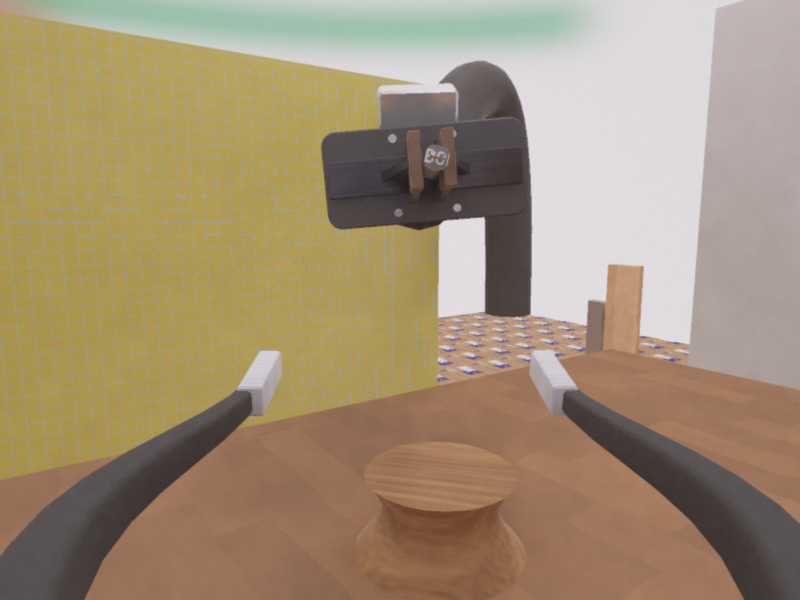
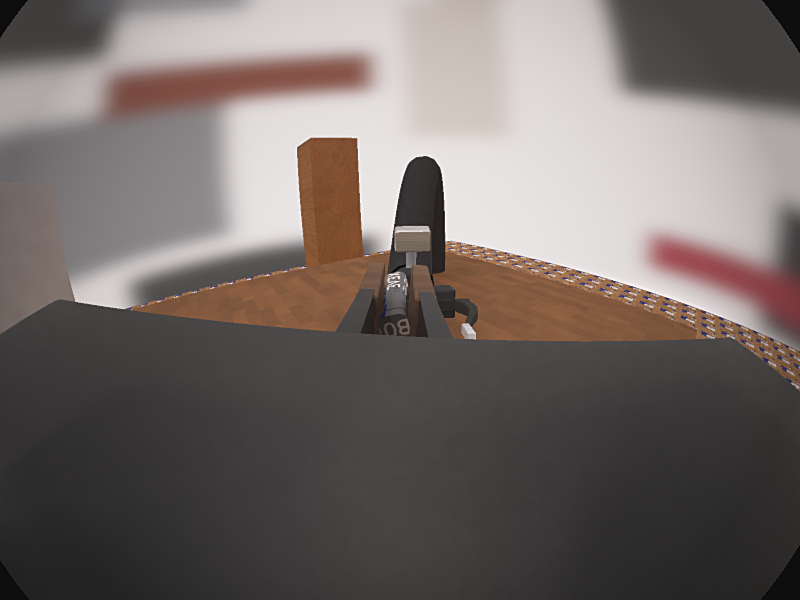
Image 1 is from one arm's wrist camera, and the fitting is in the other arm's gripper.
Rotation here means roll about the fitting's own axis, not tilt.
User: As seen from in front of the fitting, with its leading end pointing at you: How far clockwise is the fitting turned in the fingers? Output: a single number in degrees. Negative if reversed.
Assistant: 17.3
